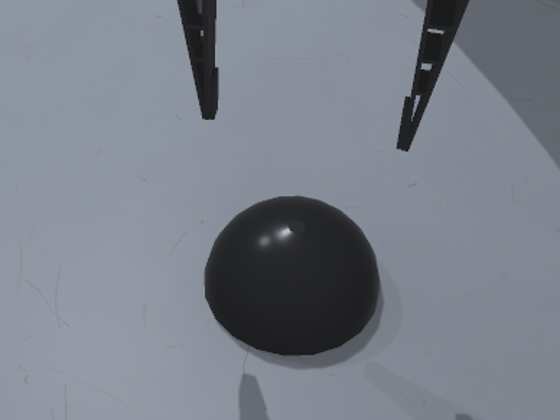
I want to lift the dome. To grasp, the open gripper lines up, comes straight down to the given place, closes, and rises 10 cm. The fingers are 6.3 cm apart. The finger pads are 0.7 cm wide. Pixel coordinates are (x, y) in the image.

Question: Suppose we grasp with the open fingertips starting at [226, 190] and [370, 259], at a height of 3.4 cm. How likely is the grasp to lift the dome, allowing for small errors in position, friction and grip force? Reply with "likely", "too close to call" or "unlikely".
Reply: unlikely
